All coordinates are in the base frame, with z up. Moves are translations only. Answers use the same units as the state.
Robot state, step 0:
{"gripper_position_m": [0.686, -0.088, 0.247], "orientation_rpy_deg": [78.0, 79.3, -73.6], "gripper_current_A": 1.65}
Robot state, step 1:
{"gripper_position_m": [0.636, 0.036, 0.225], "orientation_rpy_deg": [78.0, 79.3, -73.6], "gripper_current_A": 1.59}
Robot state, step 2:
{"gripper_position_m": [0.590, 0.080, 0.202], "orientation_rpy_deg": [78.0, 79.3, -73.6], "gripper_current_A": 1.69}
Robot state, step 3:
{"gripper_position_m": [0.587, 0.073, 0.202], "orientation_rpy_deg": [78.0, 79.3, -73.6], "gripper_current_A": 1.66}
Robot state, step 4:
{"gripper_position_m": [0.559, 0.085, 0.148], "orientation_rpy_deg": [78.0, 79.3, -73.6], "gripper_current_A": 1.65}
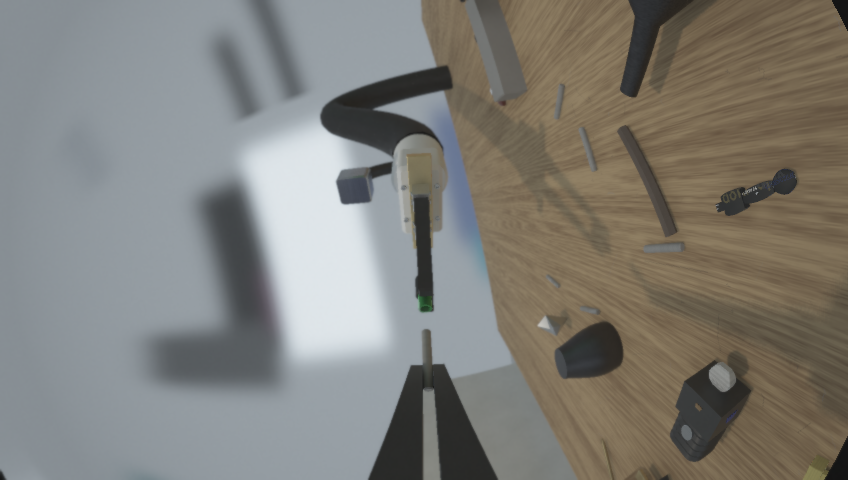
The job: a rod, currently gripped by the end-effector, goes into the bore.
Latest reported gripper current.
1.65 A

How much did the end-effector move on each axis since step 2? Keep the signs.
[-0.031, 0.005, -0.054]

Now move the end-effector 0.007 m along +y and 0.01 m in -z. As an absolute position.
[0.559, 0.092, 0.138]
